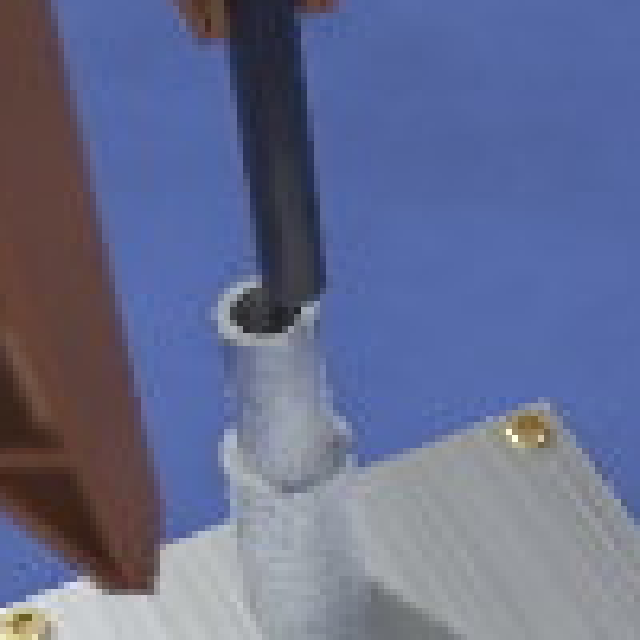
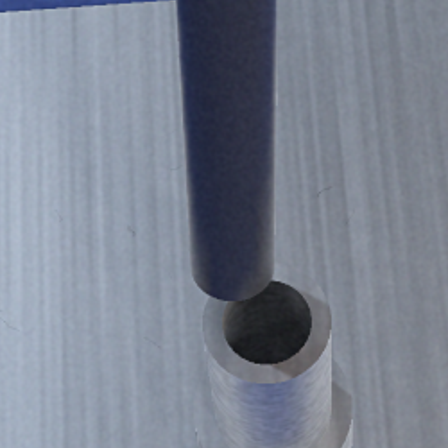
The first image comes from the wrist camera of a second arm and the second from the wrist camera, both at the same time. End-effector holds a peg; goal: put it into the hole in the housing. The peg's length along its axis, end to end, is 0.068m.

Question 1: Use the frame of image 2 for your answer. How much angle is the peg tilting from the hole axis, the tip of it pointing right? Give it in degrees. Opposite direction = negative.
-2
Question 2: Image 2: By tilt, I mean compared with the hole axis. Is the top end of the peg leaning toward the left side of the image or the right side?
Right side
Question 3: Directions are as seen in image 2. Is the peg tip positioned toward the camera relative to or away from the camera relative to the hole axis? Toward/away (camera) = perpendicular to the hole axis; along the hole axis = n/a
Away
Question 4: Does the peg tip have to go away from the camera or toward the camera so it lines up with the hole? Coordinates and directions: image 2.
Toward
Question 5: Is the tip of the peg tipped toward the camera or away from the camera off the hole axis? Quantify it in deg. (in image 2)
Toward, 7 degrees
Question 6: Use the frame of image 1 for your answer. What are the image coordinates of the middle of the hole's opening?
(266, 310)
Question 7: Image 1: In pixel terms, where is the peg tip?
(293, 281)
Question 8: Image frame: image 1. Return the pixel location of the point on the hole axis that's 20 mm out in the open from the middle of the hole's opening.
(245, 169)
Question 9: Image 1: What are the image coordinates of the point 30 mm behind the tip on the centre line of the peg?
(268, 82)
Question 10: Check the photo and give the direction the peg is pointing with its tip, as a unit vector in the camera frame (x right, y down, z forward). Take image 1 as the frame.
[-0.02, 0.54, 0.84]
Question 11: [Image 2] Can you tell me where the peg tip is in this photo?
(232, 264)
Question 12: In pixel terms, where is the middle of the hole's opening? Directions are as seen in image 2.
(267, 321)
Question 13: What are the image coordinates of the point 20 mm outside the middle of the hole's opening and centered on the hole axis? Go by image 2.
(260, 225)
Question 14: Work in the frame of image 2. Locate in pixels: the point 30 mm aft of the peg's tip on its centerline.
(227, 53)
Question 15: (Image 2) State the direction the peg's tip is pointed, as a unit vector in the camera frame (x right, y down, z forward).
[-0.03, 0.62, 0.78]
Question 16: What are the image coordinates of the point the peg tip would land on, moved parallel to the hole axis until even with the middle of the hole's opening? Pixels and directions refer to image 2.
(235, 290)
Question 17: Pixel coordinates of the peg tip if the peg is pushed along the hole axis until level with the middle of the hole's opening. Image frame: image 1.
(298, 320)
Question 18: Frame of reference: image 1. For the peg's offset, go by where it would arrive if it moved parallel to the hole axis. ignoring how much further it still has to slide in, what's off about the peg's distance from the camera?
it's too close
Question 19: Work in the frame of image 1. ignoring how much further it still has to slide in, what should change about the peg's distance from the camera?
make it farther
